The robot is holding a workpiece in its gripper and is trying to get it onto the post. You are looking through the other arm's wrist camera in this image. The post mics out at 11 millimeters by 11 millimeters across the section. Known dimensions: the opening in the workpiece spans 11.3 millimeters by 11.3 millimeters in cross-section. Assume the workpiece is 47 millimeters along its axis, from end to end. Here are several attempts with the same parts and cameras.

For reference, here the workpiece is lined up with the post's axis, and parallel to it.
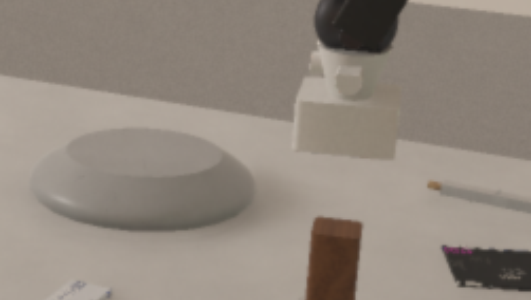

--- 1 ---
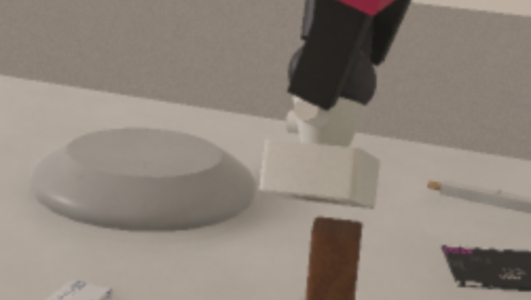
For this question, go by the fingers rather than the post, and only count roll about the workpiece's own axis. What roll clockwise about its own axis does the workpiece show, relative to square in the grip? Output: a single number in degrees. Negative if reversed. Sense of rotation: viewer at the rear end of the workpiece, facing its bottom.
-1
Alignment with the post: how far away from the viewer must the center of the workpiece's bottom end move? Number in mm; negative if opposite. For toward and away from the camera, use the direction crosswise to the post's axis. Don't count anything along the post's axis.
0
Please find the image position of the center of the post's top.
(337, 227)
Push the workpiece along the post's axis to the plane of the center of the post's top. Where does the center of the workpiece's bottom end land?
(315, 225)
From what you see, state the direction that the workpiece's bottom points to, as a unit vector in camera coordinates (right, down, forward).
[-0.14, 0.98, -0.11]

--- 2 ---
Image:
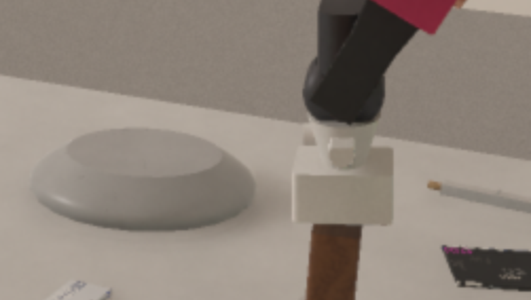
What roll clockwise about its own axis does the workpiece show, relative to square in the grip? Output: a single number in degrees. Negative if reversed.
-7
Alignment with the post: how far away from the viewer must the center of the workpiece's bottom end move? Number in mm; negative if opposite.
-2
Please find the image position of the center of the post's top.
(337, 227)
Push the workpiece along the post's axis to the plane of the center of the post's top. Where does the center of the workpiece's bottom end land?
(341, 225)
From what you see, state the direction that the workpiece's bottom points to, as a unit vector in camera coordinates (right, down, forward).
[0.03, 0.96, 0.27]
